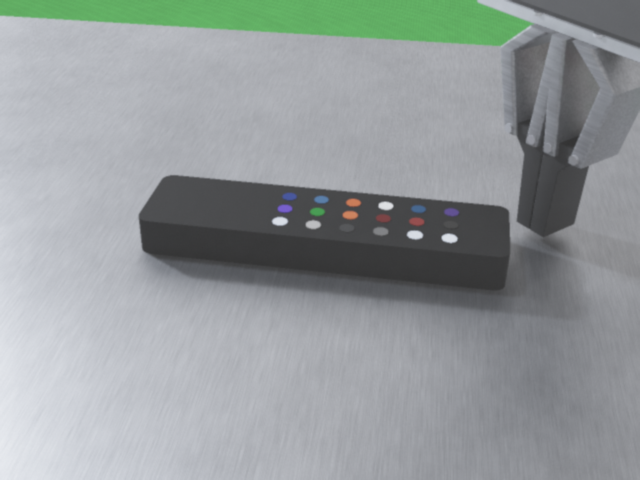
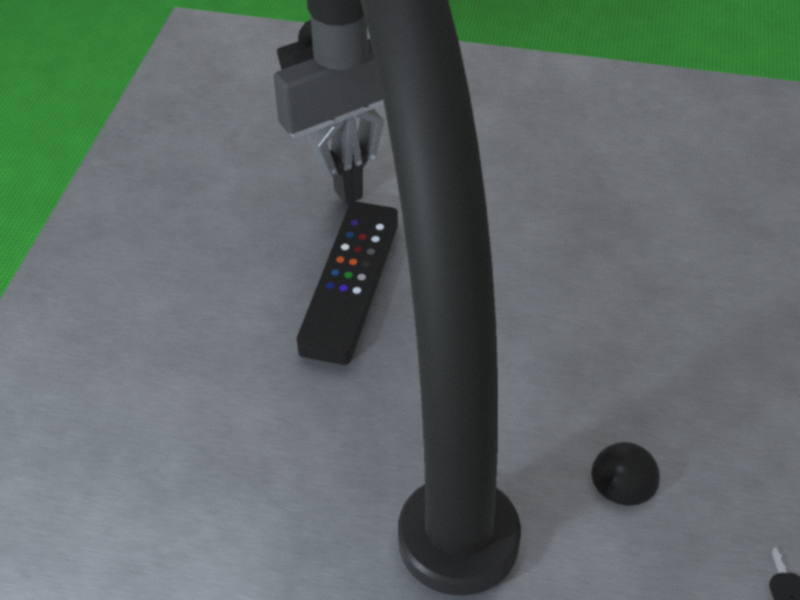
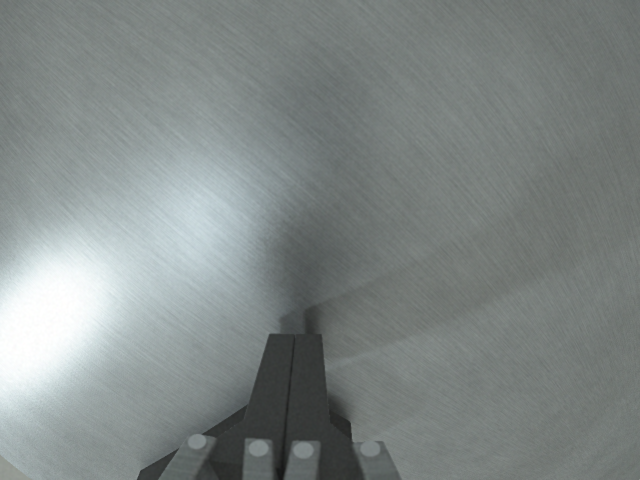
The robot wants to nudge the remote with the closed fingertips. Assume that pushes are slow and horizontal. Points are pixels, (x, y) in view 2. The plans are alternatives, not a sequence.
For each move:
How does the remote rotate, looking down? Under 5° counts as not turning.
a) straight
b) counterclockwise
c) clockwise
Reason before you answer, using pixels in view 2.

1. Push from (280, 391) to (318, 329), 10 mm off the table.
Center of mass: (350, 278)
The line of the push goes through the center of mass.
That leaves almost no lever to turn it.
Answer: a

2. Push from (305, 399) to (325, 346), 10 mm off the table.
Center of mass: (350, 278)
The line of the push goes through the center of mass.
That leaves almost no lever to turn it.
Answer: a
